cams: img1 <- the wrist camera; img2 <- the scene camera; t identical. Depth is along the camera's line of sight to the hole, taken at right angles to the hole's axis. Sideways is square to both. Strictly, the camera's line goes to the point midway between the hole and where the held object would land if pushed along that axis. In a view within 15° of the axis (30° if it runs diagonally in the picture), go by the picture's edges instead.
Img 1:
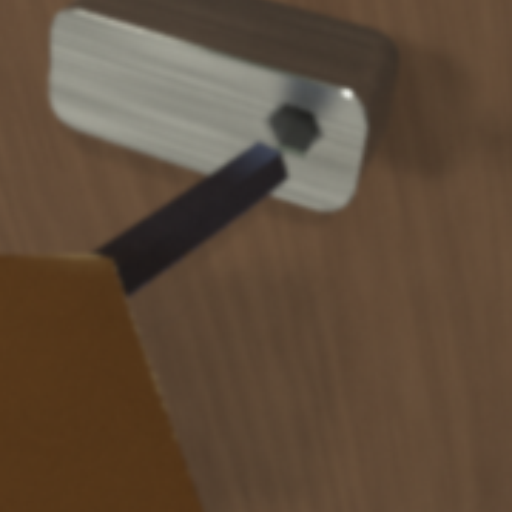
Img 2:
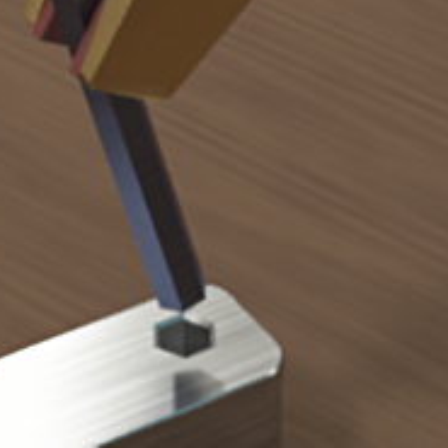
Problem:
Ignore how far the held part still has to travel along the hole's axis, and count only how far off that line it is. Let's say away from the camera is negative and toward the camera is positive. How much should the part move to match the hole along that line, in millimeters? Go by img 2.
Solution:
-1.3 mm
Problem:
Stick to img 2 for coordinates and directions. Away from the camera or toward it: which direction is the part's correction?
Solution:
Away from the camera.
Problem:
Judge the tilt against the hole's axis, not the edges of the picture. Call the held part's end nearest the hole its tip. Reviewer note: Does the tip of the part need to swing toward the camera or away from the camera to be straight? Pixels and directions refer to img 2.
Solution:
The tip needs to swing 4° toward the camera.
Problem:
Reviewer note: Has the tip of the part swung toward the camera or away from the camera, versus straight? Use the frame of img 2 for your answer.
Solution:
The tip has swung 4° away from the camera.
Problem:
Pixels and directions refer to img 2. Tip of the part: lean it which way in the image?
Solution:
Left
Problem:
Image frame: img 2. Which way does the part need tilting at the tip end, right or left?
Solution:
Left
